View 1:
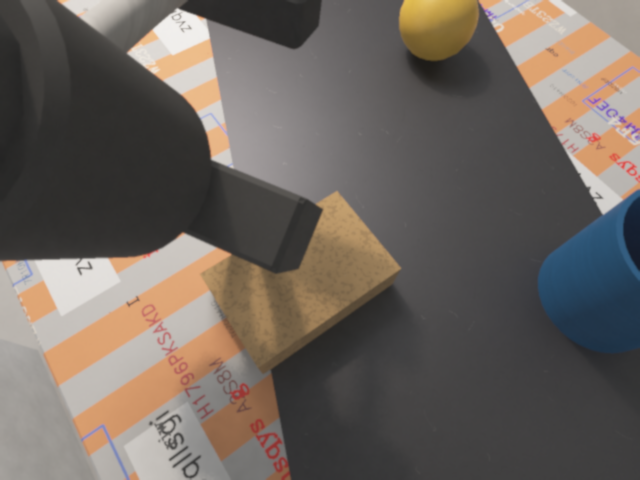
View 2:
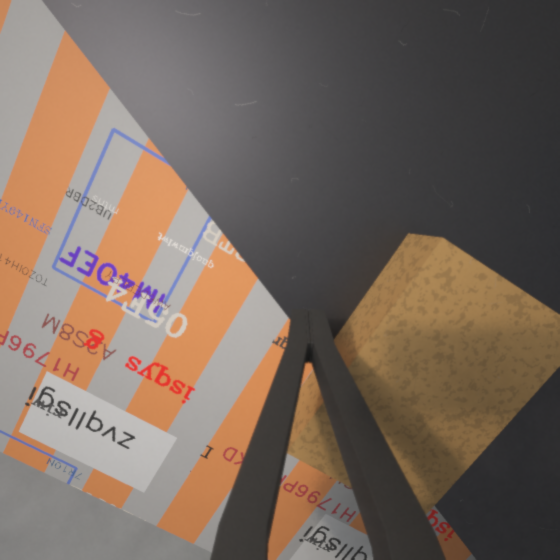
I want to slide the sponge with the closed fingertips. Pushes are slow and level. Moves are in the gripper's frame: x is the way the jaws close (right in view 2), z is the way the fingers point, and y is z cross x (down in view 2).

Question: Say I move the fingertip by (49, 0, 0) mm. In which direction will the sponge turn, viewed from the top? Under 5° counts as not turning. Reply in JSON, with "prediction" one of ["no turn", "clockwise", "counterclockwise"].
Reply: {"prediction": "clockwise"}

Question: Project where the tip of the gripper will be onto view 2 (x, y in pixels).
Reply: (425, 323)

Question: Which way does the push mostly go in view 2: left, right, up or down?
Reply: right

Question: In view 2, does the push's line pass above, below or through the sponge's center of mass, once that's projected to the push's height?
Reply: Above it
